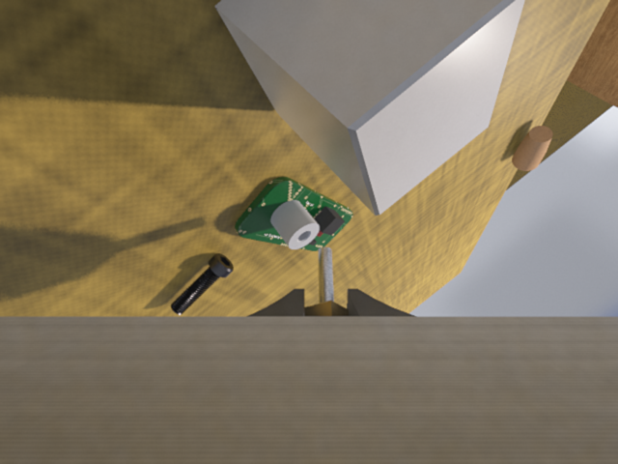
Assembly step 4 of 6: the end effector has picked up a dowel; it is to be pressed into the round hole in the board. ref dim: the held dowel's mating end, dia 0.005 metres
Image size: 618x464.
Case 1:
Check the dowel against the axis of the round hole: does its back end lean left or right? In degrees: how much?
left, 32°
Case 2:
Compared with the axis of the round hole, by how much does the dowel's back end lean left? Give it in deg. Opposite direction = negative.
32
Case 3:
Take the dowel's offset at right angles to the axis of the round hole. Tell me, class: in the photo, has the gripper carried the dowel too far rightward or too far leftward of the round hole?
It has carried it too far rightward.
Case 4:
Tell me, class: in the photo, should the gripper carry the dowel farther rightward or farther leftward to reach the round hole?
It should carry it farther leftward.
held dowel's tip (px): [324, 250]
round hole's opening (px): [304, 236]
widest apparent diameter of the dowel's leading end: 14 px
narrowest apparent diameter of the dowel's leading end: 7 px
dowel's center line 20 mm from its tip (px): [326, 304]
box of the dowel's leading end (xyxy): [317, 247, 331, 253]
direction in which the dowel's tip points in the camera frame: [0.00, -0.84, 0.54]
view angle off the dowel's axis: 60°
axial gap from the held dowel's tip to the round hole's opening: 9.4 mm
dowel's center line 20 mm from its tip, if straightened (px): [359, 294]
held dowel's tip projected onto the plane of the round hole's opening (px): [310, 232]
